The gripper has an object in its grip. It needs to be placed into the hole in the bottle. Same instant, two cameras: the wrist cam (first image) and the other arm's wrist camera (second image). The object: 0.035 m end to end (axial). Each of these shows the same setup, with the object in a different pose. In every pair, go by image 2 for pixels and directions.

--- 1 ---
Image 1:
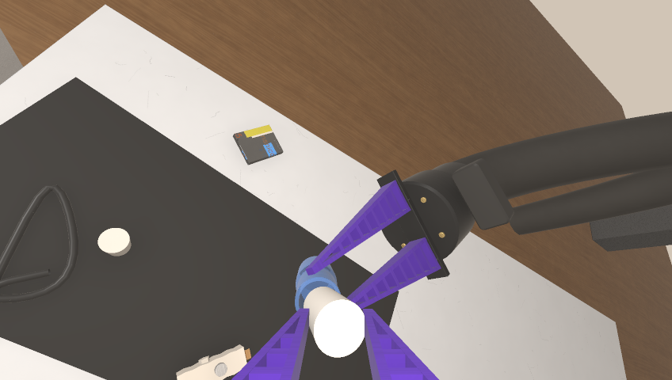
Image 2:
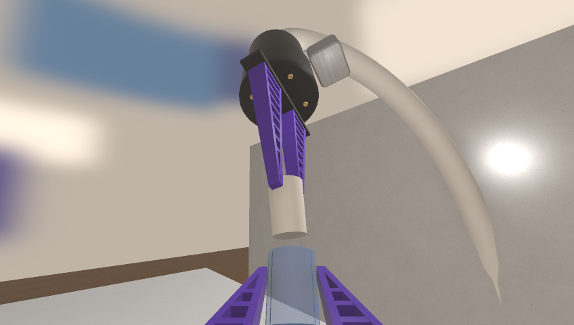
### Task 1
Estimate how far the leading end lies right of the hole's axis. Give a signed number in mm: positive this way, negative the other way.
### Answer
-0.9

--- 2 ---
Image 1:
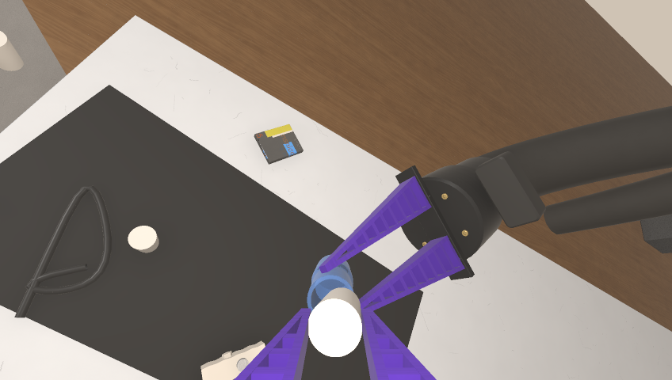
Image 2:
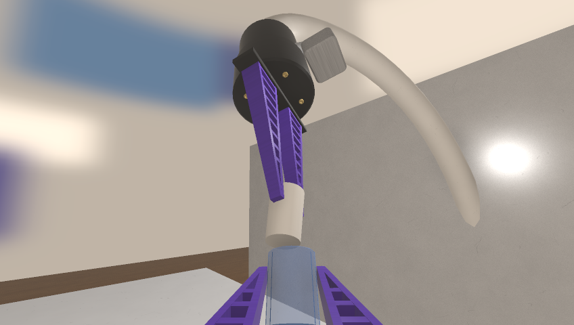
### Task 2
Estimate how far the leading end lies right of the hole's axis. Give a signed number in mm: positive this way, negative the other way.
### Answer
-5.1

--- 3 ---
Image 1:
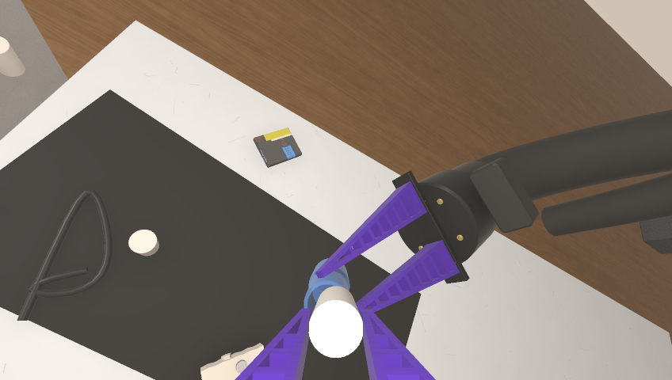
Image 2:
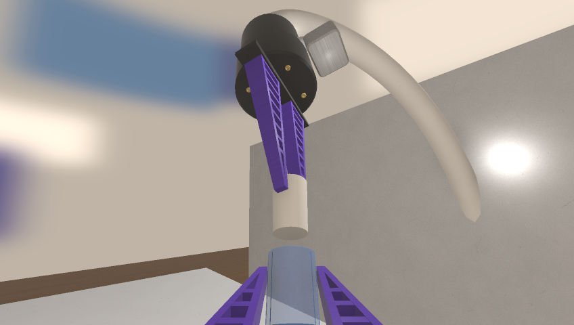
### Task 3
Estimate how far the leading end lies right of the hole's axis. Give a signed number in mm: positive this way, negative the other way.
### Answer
-0.5

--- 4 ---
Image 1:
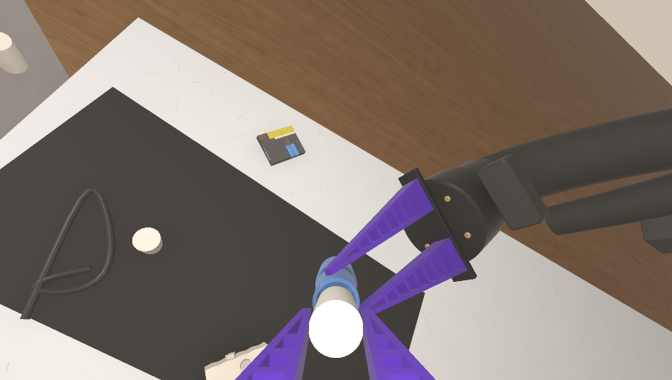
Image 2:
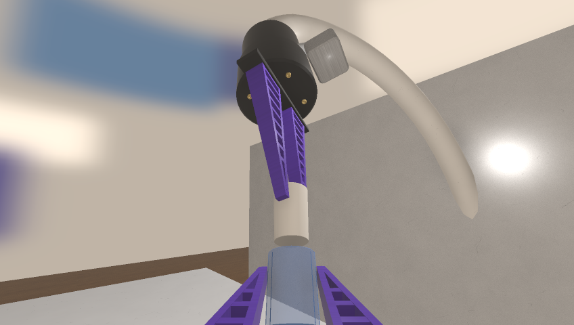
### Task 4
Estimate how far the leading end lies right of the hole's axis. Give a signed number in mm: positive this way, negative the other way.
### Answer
0.0

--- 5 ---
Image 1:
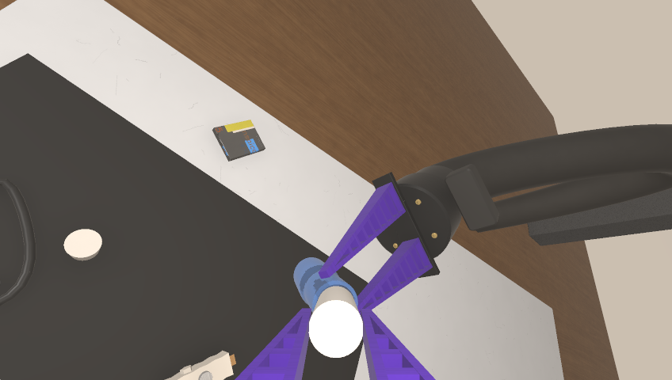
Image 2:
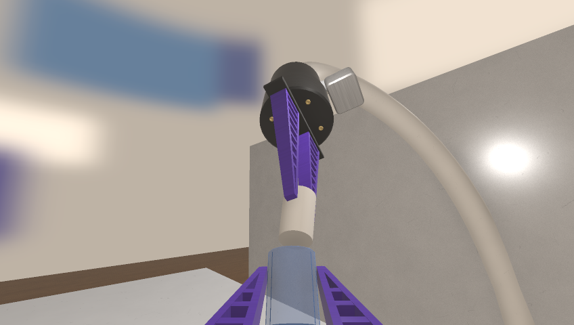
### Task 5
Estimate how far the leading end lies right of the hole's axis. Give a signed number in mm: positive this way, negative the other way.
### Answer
2.5

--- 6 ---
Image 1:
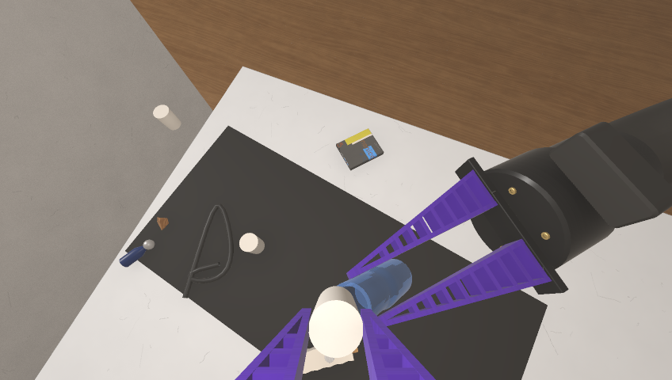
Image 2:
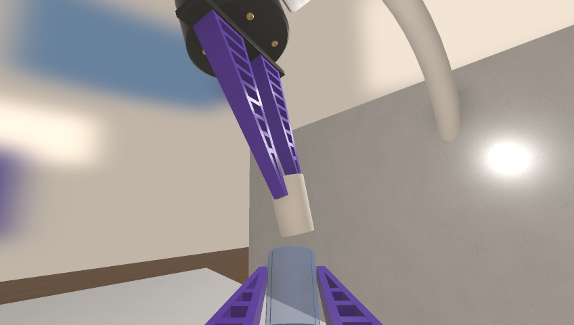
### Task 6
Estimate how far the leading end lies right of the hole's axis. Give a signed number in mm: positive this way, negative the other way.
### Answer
4.0
